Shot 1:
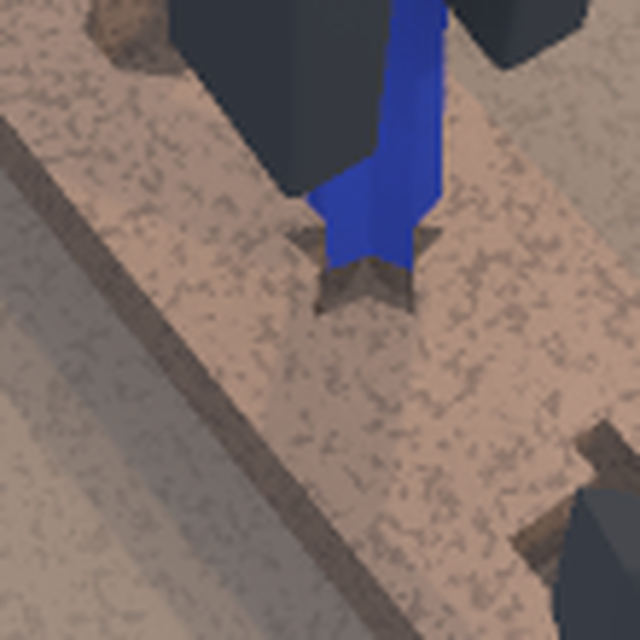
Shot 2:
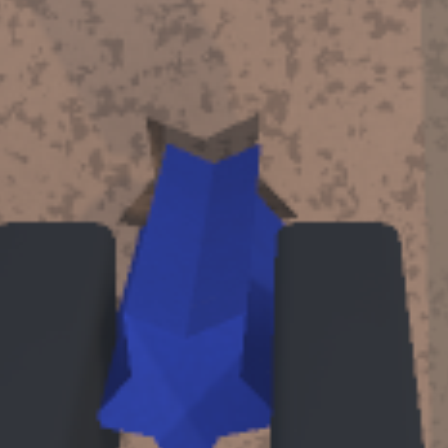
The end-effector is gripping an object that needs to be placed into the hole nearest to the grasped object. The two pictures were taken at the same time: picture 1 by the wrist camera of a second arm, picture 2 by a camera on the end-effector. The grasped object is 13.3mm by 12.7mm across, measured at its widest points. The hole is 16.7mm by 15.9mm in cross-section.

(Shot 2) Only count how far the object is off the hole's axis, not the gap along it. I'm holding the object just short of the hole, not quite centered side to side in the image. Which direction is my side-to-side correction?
Leftward.

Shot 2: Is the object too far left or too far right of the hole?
right

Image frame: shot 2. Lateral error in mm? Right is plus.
1.0 mm
